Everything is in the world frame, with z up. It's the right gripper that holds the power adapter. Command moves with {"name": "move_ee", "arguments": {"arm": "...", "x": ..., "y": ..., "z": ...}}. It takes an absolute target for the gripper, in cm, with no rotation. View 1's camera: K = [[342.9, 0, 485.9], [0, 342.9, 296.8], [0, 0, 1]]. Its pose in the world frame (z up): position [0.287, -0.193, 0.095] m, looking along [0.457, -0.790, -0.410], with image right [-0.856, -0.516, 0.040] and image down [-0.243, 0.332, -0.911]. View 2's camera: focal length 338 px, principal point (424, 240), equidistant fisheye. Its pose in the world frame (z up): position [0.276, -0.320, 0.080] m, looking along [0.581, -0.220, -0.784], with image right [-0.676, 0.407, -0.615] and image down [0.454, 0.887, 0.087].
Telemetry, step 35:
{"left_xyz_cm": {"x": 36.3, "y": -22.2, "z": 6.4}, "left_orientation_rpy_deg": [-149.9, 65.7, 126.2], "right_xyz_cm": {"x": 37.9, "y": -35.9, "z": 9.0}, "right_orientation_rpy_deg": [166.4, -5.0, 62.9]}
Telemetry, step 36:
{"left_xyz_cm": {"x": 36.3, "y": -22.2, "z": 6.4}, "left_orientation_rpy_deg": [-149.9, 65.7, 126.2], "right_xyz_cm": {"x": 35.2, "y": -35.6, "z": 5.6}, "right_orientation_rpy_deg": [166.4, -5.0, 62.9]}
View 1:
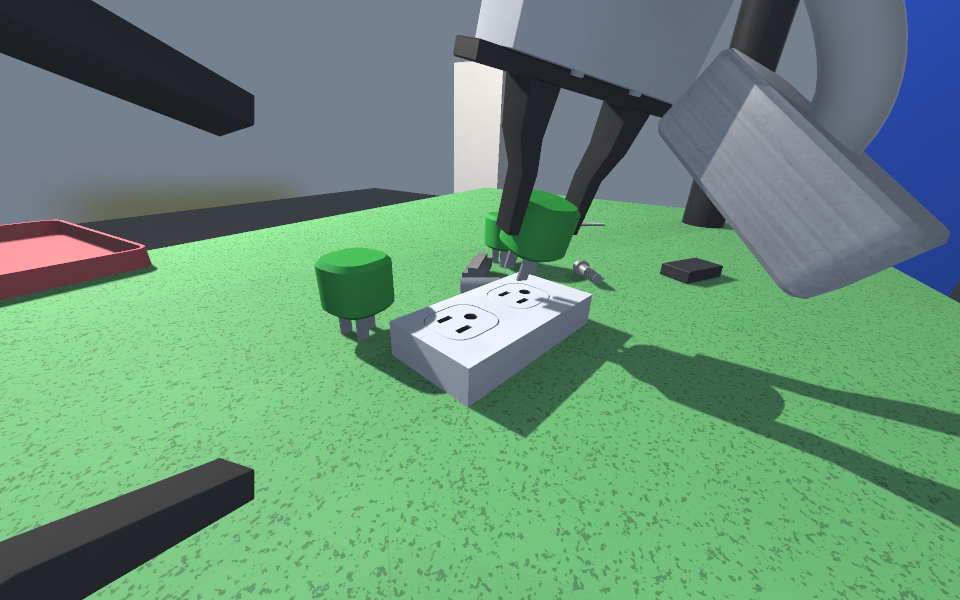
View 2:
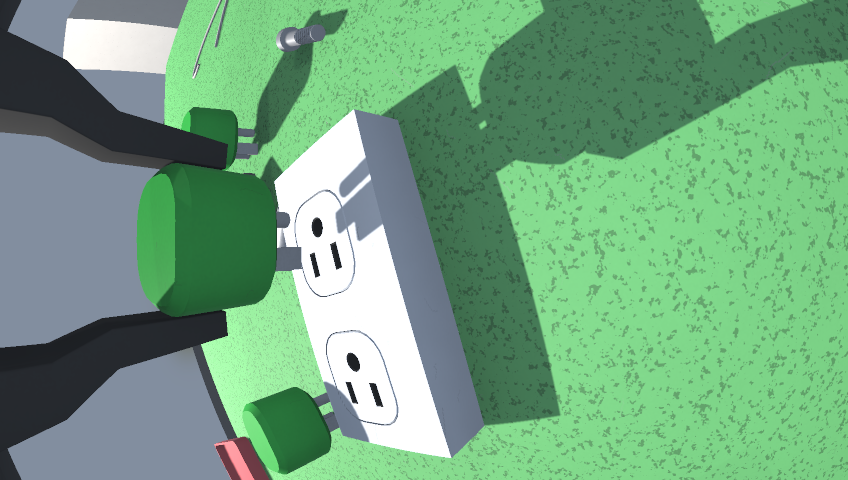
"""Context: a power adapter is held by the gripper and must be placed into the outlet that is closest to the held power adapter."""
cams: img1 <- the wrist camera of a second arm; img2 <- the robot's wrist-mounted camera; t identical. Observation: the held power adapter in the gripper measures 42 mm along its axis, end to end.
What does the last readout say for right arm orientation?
[166.4, -5.0, 62.9]

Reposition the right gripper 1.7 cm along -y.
{"name": "move_ee", "arguments": {"arm": "right", "x": 35.2, "y": -37.3, "z": 5.6}}

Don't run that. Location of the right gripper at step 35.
{"x": 37.9, "y": -35.9, "z": 9.0}

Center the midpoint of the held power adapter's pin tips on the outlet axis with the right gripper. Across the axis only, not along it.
{"name": "move_ee", "arguments": {"arm": "right", "x": 35.2, "y": -35.3, "z": 5.6}}
